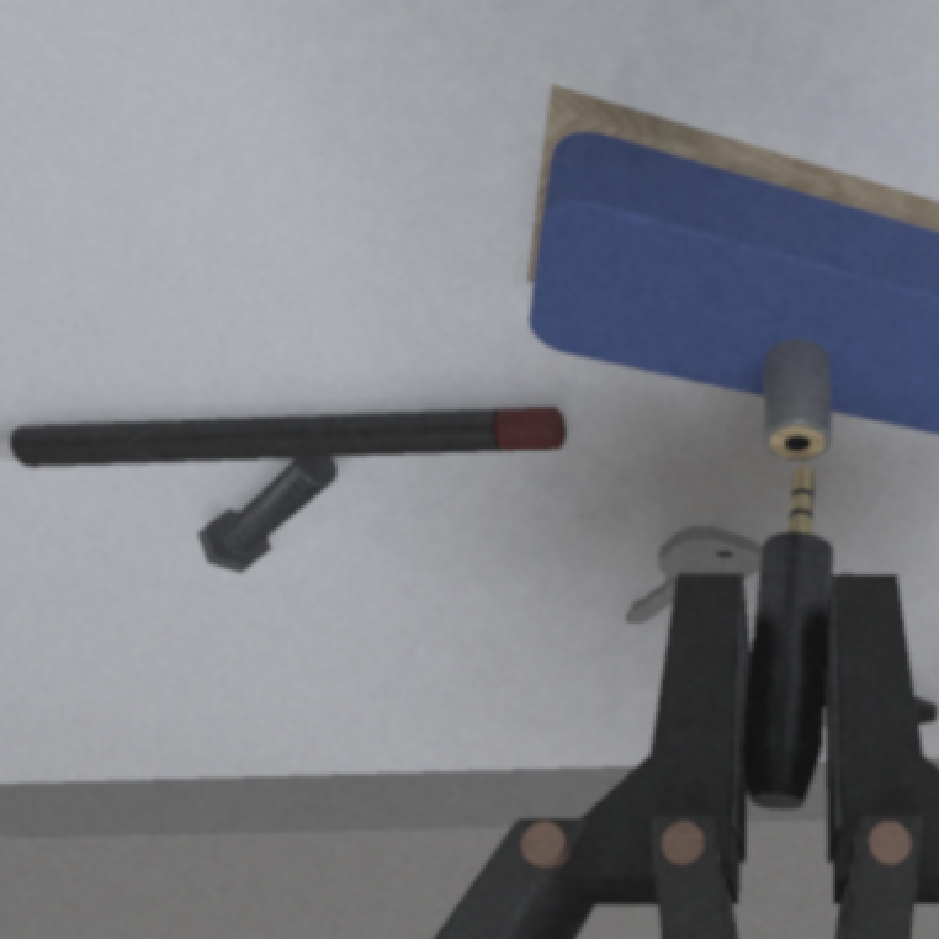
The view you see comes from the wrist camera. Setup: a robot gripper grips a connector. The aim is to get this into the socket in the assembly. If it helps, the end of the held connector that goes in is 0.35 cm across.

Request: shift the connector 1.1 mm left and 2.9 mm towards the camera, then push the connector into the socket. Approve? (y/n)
No. Tilt the connector's rear end 4.2° right and 3.6° away from the camera, pivoting on its tip. Then make that move, and guide it straight in.
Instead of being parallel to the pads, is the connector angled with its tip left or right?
Right
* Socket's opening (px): (797, 443)
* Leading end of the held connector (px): (805, 472)
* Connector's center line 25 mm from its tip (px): (792, 619)
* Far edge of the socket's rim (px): (797, 450)
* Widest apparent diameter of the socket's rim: 28 px
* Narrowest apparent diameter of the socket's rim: 16 px
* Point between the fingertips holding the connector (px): (787, 612)
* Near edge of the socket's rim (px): (797, 434)
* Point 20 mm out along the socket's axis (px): (797, 563)
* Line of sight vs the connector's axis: 53.4°
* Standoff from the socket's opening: 3.1 mm
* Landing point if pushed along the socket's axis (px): (804, 454)
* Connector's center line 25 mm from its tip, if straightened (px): (805, 625)
